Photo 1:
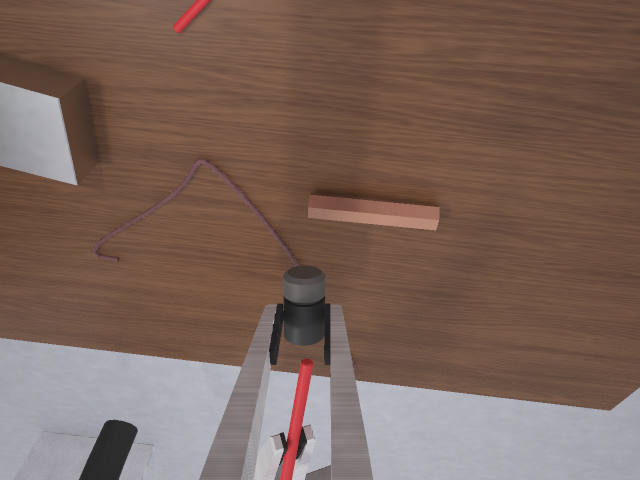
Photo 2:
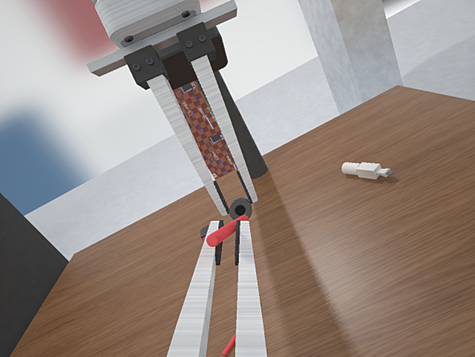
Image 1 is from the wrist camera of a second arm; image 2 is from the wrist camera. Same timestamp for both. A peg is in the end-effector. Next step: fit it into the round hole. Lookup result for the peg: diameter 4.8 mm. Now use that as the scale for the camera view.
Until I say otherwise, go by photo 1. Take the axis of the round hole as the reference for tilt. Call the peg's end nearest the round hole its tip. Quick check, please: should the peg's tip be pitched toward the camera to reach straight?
Yes

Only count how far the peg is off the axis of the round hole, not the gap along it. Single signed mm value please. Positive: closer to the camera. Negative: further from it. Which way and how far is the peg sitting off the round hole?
-4.1

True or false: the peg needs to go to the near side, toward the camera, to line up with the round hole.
True

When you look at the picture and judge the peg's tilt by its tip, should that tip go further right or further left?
The tip should go further left.

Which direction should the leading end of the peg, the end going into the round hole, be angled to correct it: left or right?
left

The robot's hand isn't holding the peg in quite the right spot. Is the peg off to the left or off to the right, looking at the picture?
It's off to the right.

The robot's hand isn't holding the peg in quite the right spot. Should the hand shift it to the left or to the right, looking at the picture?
It should shift it to the left.
